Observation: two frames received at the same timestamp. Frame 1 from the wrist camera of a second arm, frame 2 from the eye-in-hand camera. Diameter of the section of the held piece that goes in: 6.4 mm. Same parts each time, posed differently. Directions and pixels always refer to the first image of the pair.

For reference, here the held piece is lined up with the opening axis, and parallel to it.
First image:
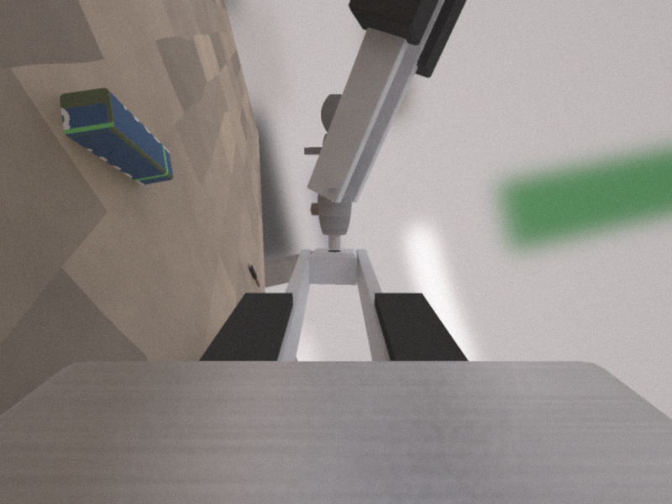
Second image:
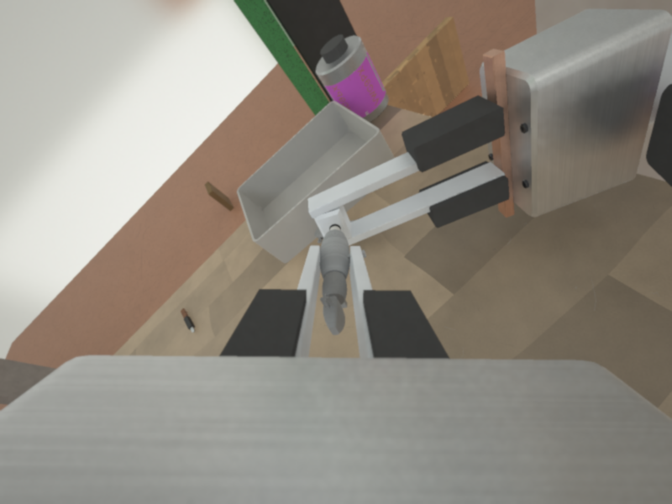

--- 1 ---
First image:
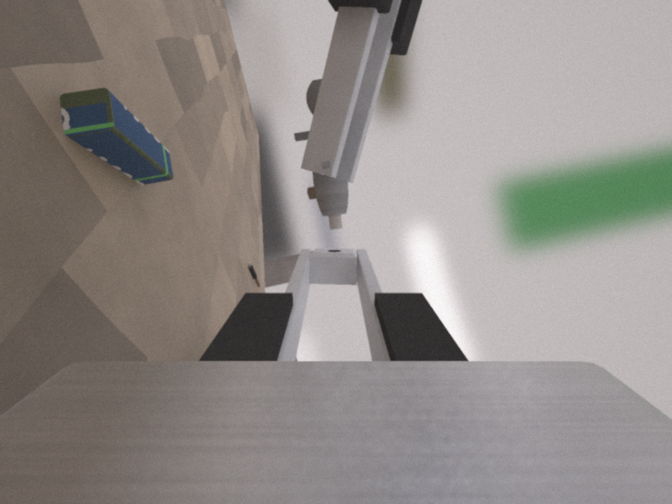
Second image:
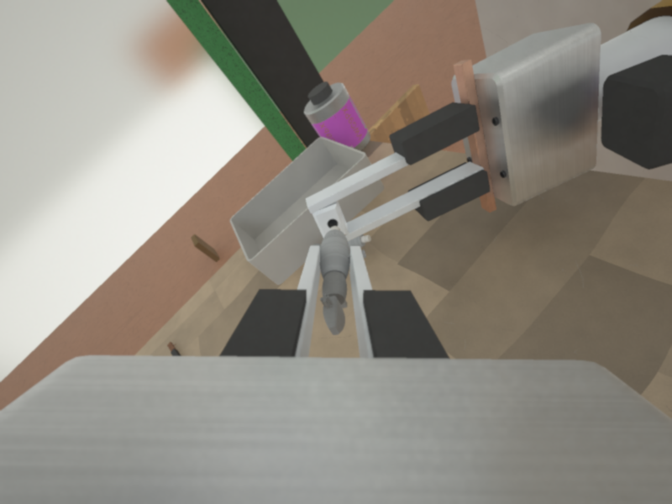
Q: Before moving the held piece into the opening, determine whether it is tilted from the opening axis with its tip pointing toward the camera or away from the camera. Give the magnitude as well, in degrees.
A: toward, 7°
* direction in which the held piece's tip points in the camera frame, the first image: [0.12, 0.99, 0.06]
